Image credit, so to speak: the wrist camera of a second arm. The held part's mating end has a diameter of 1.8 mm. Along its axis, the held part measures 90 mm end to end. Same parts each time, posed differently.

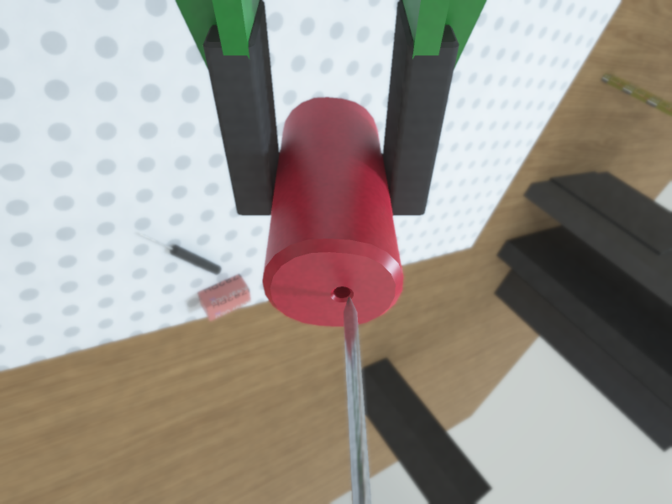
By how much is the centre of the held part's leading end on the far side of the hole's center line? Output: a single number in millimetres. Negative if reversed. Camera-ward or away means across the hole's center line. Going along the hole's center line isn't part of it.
0.5
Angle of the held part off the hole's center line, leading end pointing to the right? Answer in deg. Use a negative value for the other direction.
0
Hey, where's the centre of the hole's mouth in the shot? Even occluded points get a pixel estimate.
[342, 294]
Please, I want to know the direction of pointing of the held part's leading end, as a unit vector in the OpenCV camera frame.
[-0.02, -0.66, 0.75]

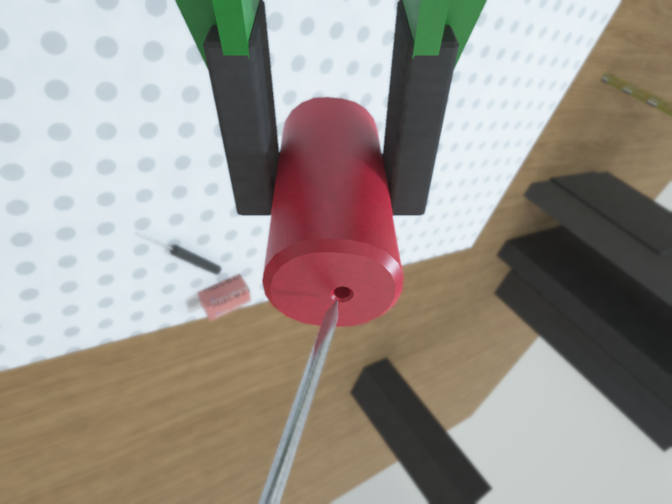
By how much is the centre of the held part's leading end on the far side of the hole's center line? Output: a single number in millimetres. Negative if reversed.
0.5
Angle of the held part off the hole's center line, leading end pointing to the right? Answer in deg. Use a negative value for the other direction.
15
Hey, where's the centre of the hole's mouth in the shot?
[342, 294]
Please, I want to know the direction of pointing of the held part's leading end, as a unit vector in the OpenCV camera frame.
[0.25, -0.64, 0.72]

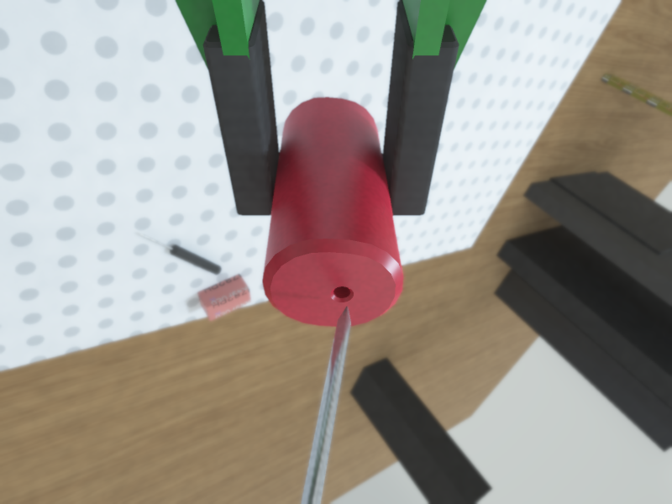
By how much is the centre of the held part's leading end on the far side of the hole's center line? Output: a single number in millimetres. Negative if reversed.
1.2
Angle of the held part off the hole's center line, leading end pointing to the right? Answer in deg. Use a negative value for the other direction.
10
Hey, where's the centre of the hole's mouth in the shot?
[342, 294]
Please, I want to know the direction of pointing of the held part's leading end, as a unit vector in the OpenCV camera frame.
[0.16, -0.64, 0.75]

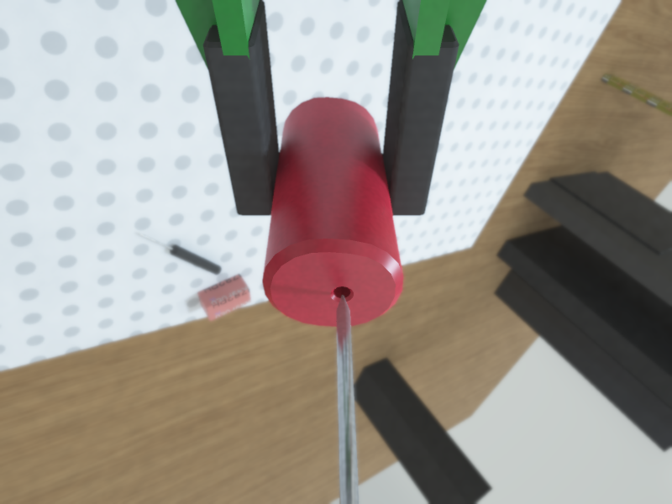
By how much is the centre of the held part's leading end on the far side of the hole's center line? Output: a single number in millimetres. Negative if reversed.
0.0
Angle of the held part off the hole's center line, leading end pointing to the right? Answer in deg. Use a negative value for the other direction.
0
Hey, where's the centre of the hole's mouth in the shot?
[342, 294]
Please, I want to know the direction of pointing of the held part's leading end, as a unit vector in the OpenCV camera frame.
[-0.01, -0.68, 0.74]

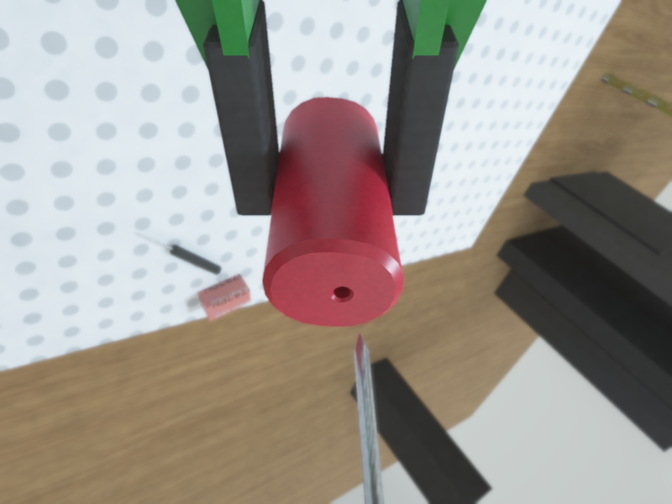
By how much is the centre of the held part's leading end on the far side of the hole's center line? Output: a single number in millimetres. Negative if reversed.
1.1
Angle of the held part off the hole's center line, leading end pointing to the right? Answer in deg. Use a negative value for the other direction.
-1
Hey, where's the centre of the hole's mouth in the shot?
[342, 294]
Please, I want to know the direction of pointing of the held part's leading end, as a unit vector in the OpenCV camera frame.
[-0.02, -0.65, 0.76]

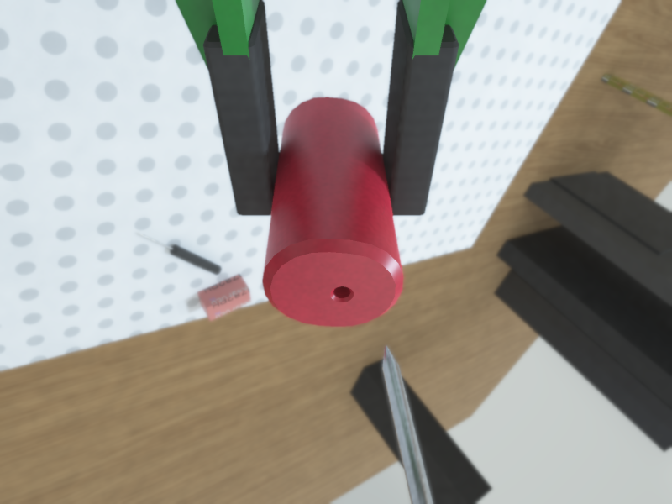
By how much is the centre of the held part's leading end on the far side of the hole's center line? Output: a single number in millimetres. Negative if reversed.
-2.8
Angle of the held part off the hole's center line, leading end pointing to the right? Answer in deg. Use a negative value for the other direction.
-5
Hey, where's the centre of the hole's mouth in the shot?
[342, 294]
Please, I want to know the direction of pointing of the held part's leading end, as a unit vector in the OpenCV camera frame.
[-0.10, -0.66, 0.75]

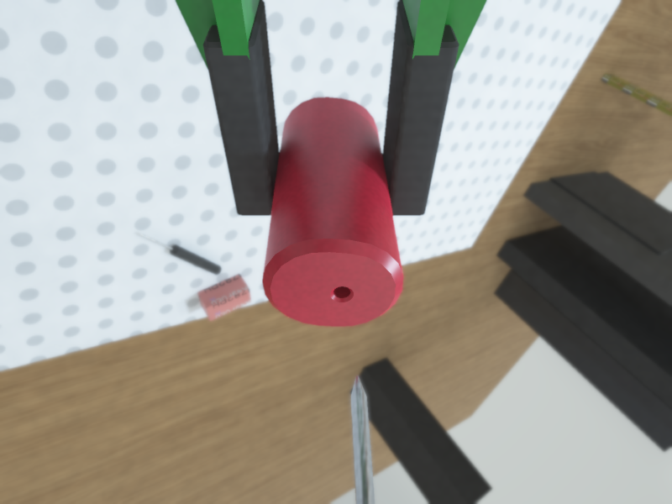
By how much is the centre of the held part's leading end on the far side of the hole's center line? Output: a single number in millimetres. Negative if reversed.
0.8
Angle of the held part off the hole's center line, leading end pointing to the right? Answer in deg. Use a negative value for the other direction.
0
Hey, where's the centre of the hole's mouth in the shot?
[342, 294]
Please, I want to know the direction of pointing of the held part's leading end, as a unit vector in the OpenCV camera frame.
[-0.01, -0.67, 0.74]

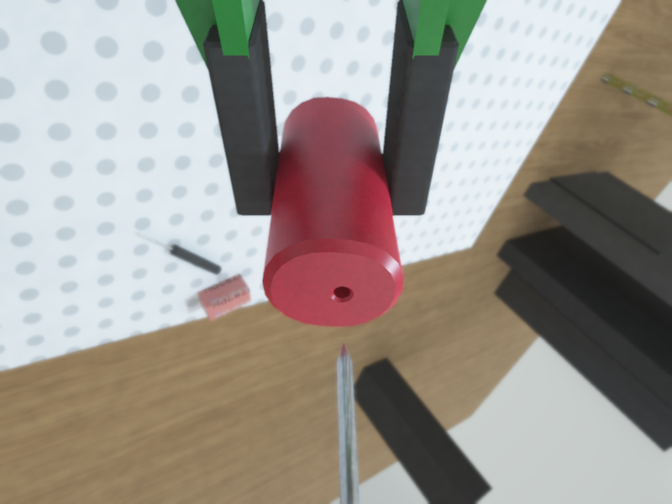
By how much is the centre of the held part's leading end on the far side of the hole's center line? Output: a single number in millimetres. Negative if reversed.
0.0
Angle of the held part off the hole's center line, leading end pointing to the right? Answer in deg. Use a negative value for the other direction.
0
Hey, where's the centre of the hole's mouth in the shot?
[342, 294]
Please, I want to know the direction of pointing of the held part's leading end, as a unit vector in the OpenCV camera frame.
[-0.01, -0.67, 0.74]
